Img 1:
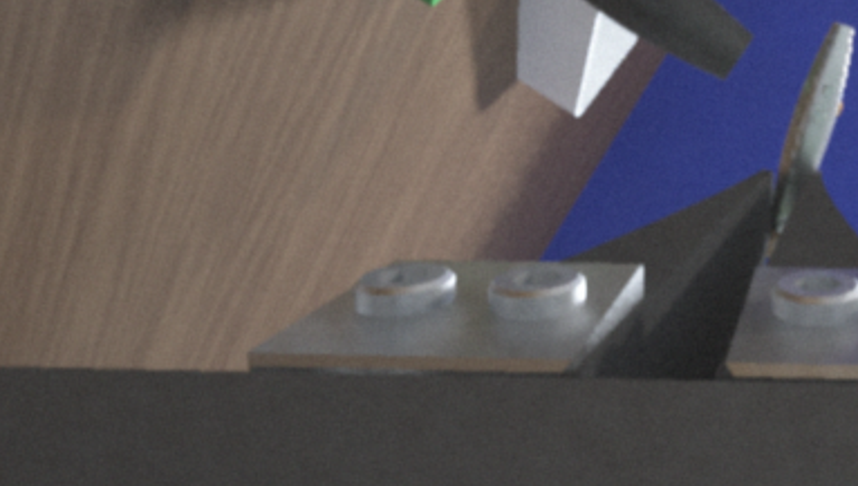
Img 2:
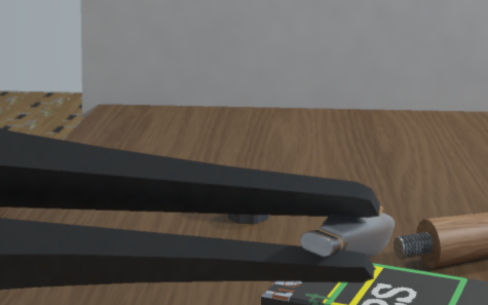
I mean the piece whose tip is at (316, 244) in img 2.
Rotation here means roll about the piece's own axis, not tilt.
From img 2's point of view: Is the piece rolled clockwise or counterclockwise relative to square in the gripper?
clockwise

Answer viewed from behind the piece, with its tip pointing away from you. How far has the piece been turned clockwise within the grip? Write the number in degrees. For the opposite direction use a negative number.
-18
